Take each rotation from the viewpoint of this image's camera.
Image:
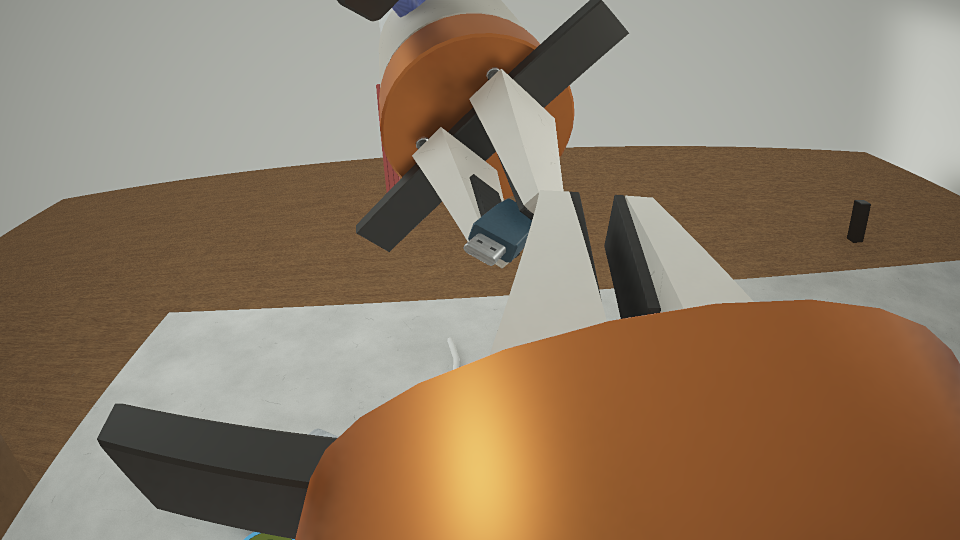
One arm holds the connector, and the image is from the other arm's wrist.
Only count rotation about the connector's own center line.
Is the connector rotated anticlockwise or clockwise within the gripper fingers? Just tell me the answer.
Anticlockwise
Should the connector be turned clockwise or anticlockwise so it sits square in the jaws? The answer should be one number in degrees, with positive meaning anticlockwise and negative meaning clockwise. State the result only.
-23.9
